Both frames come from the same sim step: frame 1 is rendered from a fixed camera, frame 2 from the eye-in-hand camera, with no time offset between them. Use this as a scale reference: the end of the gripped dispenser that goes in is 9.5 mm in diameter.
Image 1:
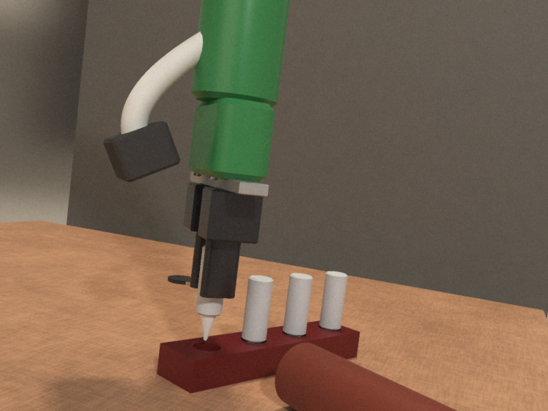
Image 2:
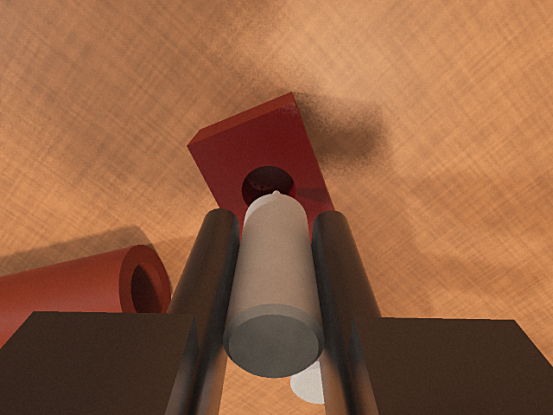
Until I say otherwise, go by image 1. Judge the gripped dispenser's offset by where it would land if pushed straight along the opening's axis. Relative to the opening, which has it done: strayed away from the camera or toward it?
away
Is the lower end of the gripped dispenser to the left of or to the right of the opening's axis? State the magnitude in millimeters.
left, 1.5 mm
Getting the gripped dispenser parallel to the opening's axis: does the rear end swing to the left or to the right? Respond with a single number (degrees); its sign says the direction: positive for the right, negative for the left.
0
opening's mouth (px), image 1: (207, 346)
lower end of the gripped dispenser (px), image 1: (205, 339)
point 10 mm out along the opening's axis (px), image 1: (209, 329)
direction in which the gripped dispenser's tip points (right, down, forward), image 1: [-0.12, 0.99, 0.06]
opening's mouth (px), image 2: (268, 191)
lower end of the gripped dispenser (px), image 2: (276, 193)
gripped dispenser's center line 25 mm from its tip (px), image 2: (275, 241)
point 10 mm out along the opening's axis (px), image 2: (267, 206)
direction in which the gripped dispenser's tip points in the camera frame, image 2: [0.01, -0.45, 0.89]
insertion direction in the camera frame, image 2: [0.01, -0.45, 0.89]
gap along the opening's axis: 3.3 mm
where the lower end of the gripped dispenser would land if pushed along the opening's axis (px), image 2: (276, 188)
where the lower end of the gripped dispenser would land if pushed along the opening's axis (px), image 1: (204, 345)
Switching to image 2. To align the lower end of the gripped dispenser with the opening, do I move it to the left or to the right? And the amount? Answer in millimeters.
left, 2.2 mm
